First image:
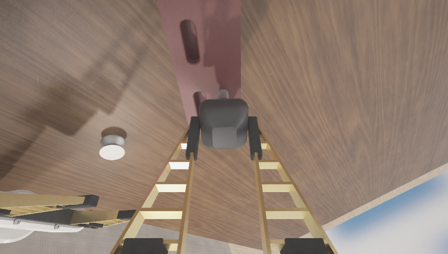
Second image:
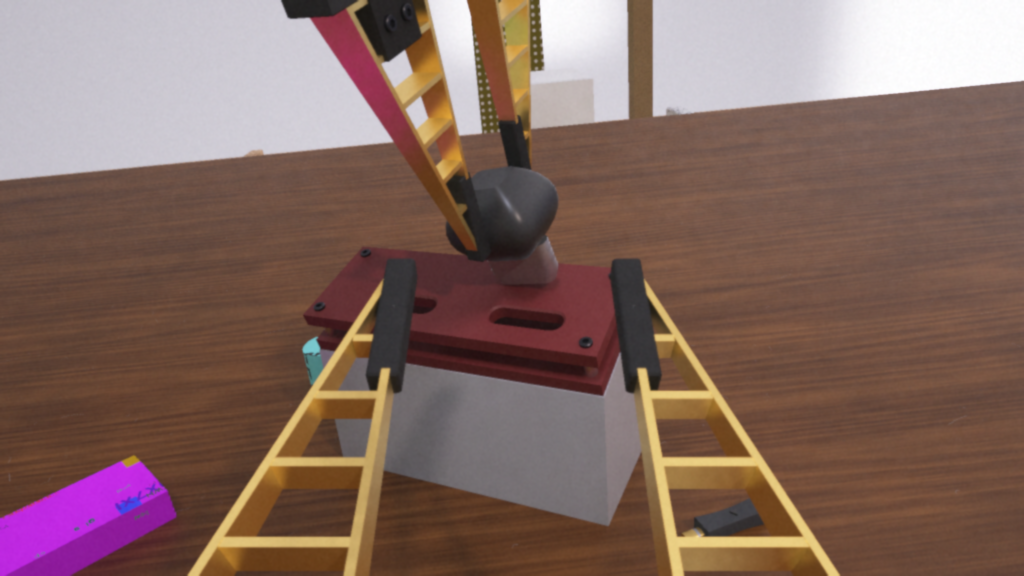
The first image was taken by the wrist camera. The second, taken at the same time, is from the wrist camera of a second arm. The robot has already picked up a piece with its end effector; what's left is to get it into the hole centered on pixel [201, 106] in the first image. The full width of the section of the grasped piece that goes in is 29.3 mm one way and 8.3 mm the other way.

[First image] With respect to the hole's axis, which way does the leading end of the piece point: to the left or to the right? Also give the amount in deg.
0 deg

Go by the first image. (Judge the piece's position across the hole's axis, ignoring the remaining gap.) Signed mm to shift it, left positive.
18 mm

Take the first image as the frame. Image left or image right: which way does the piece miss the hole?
Image right

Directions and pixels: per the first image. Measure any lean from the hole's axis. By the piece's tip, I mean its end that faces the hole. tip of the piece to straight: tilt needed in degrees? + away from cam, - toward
-11°

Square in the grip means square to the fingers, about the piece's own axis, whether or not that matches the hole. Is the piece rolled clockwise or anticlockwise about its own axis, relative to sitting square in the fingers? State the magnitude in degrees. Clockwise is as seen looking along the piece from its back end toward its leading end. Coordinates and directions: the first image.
Anticlockwise, 1 deg

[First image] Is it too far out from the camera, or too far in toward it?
Too far in toward the camera, 8 mm.

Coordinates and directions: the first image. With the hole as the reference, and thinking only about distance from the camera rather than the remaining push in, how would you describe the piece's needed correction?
Further from the camera
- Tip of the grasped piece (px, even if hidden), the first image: (223, 102)
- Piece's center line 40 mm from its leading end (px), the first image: (224, 132)
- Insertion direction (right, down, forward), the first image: [0.00, -0.72, 0.69]
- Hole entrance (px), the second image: (525, 317)
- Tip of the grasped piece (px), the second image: (529, 278)
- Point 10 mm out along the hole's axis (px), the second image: (520, 297)
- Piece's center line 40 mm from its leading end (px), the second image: (493, 193)
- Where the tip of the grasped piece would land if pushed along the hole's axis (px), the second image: (530, 284)
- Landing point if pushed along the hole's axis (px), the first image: (223, 100)

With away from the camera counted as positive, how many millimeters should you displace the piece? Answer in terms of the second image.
-19 mm

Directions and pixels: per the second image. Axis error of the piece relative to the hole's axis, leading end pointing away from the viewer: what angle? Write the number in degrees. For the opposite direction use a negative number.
-7
